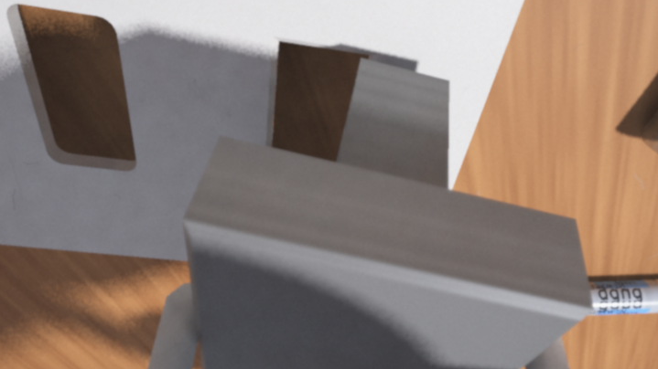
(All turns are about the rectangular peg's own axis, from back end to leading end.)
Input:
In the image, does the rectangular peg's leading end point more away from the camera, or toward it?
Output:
Away
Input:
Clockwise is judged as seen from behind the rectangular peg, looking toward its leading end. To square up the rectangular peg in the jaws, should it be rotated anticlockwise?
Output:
Yes
